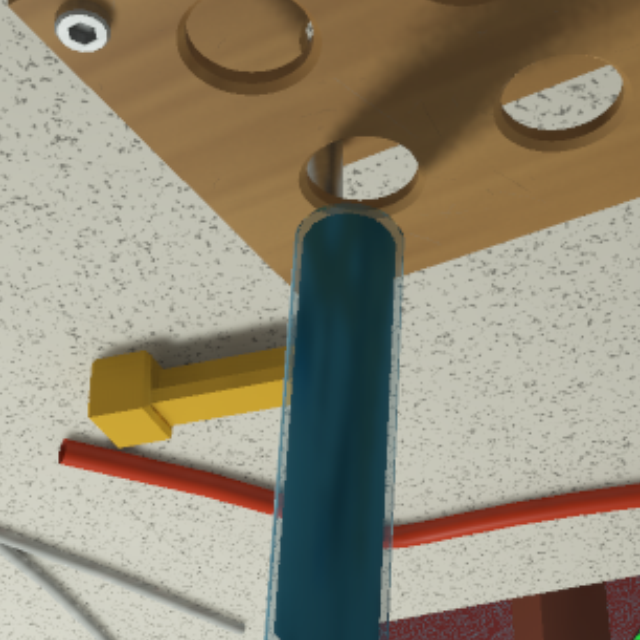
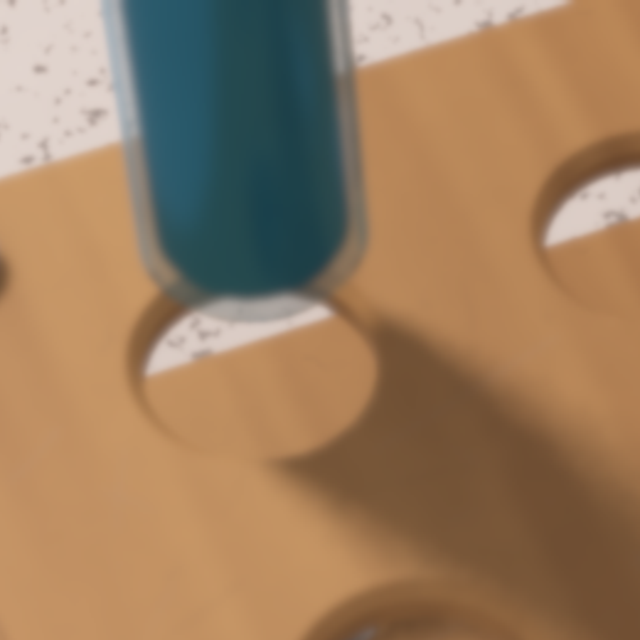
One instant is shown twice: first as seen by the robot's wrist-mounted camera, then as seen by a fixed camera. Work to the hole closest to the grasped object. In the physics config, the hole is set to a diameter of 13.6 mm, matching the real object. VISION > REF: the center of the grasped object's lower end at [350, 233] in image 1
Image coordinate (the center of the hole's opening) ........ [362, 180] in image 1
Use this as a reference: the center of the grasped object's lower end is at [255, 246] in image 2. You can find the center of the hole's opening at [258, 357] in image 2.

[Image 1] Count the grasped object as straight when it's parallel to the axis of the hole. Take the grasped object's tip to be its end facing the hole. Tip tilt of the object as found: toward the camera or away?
As found, the tip is tilted 2° toward the camera.
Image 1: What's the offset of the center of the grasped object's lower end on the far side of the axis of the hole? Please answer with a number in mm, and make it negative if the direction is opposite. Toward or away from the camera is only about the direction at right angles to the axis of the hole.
0
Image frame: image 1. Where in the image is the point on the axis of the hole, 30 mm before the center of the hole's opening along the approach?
[366, 397]
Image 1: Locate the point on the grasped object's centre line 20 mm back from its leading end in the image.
[341, 383]
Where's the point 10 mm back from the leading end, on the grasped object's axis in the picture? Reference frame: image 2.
[239, 115]
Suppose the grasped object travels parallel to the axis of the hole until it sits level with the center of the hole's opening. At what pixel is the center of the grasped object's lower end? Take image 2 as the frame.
[263, 336]
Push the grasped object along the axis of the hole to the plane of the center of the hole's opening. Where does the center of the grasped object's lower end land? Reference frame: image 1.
[349, 180]
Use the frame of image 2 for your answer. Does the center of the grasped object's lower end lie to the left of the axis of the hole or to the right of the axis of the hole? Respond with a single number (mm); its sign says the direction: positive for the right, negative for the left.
0
